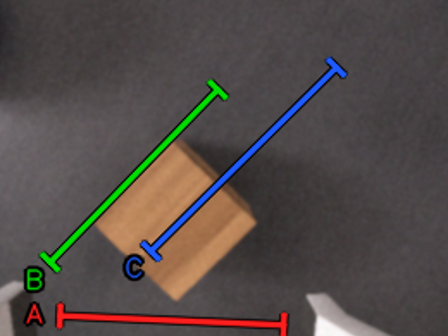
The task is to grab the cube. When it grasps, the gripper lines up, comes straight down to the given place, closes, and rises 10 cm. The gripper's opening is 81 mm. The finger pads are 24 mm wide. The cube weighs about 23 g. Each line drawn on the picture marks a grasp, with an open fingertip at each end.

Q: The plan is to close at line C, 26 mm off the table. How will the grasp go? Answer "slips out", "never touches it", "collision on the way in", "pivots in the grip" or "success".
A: collision on the way in
